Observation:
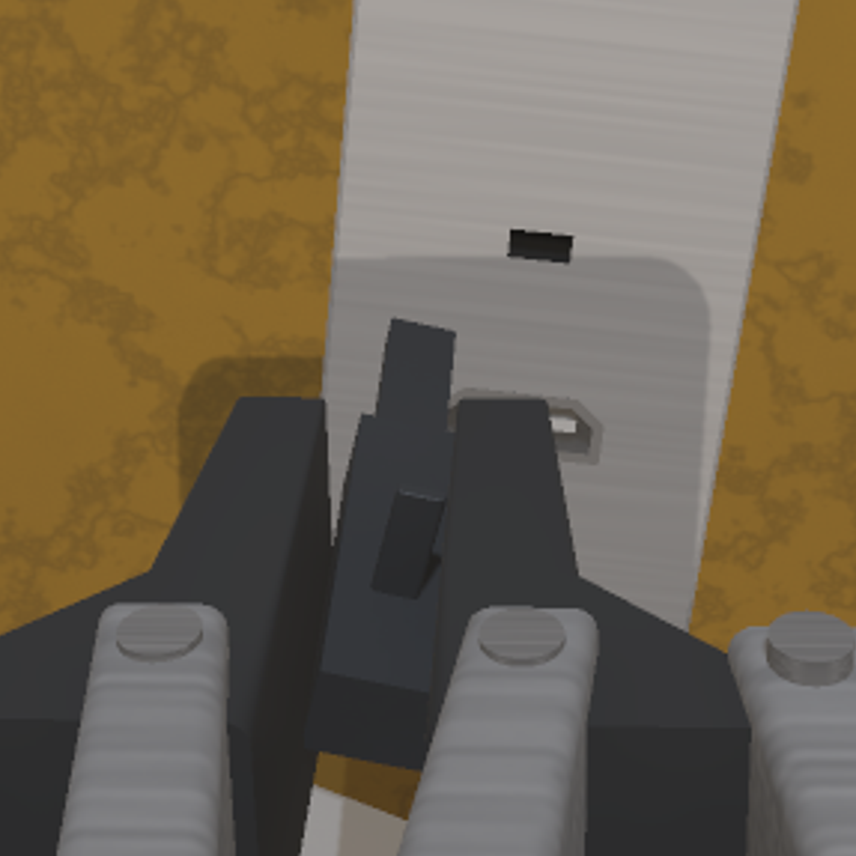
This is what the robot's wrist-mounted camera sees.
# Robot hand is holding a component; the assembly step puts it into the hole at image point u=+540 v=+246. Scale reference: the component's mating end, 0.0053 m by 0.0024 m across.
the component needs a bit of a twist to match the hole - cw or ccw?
ccw
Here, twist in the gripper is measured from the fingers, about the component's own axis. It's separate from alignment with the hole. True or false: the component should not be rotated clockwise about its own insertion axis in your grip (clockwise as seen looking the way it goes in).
True
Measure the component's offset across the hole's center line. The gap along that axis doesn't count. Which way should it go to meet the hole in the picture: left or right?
Right
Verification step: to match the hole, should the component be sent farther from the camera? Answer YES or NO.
YES
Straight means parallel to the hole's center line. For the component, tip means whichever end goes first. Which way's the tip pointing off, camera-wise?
Toward the camera.
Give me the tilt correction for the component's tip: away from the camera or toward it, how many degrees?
Away from the camera, 6.4°
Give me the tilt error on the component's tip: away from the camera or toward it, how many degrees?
Toward the camera, 6.4°
